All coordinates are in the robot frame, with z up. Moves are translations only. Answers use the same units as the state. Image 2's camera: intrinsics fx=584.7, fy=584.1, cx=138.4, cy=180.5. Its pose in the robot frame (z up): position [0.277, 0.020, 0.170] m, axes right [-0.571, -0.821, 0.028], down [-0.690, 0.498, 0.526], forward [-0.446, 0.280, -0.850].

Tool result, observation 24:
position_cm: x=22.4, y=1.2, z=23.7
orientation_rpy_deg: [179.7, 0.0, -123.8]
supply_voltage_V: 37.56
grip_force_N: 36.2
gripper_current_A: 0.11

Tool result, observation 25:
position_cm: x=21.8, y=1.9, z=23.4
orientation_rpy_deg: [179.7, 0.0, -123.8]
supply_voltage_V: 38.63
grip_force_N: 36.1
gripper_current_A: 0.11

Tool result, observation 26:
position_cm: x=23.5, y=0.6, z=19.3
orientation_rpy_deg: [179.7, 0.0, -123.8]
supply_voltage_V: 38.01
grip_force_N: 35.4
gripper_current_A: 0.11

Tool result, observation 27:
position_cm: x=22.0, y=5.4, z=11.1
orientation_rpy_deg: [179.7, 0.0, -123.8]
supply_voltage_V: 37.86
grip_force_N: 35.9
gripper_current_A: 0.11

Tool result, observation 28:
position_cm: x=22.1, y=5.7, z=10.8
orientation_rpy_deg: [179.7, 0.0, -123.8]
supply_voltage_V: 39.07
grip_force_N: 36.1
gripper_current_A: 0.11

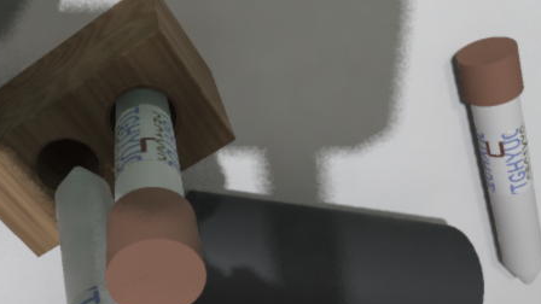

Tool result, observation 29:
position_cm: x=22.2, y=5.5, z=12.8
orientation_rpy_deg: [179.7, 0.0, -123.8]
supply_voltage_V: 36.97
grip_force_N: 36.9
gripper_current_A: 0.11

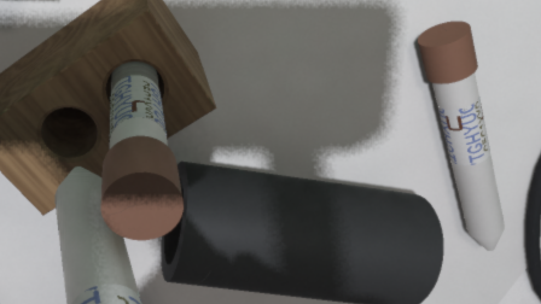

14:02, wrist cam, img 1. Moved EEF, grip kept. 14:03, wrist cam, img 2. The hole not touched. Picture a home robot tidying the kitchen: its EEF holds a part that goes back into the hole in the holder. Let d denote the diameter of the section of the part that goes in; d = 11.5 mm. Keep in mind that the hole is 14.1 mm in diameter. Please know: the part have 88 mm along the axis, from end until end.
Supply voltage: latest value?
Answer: 36.97 V
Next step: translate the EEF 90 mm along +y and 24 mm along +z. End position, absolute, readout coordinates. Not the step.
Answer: x=22.2, y=14.5, z=15.2
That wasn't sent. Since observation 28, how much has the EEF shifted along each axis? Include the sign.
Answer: x=0.1, y=-0.2, z=2.0
